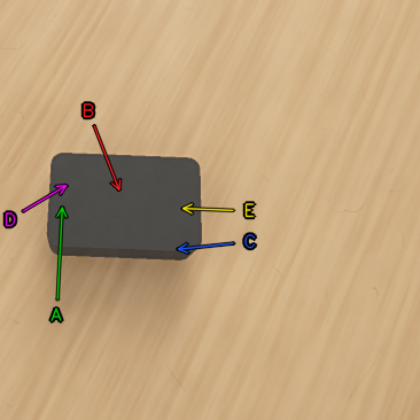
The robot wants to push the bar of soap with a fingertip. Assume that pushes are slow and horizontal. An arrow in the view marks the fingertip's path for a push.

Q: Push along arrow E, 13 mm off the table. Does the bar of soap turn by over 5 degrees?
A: No
